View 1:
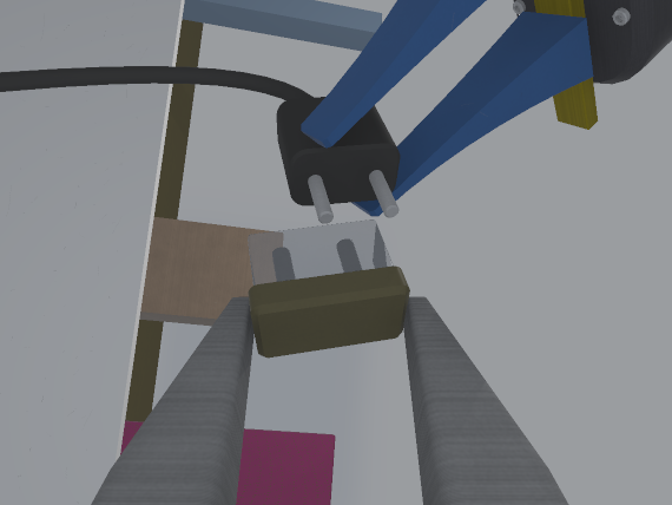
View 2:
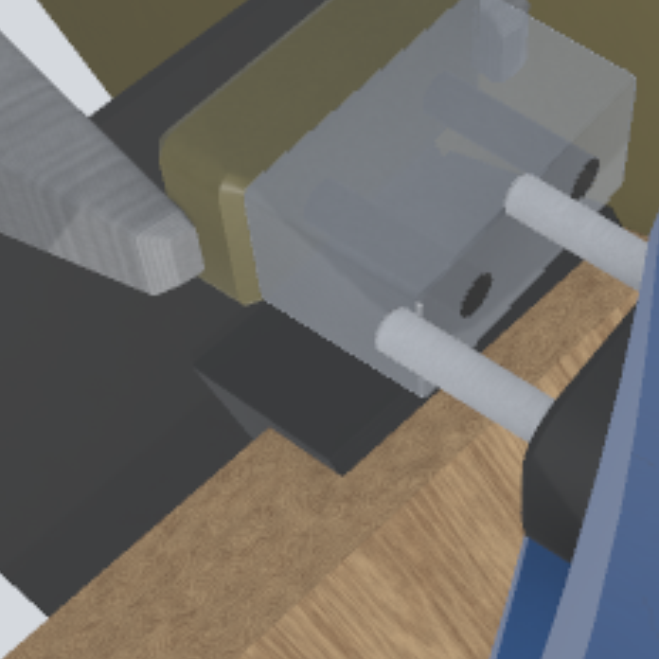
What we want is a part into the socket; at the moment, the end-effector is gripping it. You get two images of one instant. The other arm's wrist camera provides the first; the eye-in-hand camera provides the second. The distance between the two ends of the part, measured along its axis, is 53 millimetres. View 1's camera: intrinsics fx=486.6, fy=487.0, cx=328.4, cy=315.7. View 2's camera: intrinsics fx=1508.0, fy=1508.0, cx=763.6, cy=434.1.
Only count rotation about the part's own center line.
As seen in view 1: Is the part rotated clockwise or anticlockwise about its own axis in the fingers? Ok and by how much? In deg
Clockwise, 32°
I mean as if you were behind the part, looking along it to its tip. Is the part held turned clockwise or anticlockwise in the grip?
Anticlockwise
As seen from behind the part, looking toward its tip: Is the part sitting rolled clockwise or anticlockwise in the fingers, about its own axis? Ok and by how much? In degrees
Anticlockwise, 32°
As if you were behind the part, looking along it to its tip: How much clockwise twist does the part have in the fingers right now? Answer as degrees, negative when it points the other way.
-32
